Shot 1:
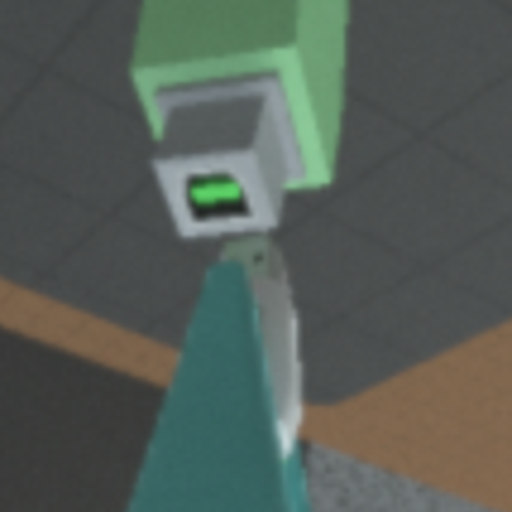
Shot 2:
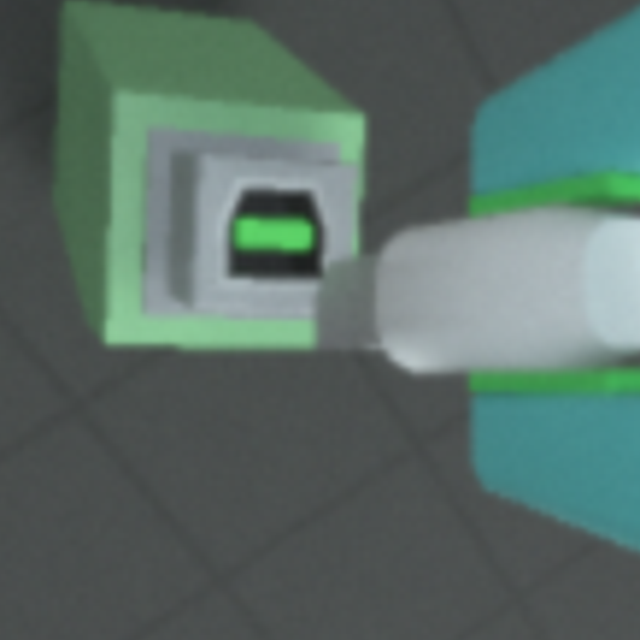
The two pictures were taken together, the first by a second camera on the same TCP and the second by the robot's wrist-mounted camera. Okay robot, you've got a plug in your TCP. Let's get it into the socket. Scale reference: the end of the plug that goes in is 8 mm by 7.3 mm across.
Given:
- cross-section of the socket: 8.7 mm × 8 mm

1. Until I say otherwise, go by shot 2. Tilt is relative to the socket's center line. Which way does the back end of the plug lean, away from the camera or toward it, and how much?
Away from the camera, 9 degrees.
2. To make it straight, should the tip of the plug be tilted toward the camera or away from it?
The tip should be tilted 9° away from the camera.
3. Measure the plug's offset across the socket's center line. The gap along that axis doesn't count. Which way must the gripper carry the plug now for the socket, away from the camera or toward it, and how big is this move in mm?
Toward the camera, 6.2 mm.
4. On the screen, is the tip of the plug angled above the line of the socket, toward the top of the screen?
No
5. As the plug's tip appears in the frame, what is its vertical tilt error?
Tip tilted down
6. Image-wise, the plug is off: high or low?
Low
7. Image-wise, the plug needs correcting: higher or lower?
Higher
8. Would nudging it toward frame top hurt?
No
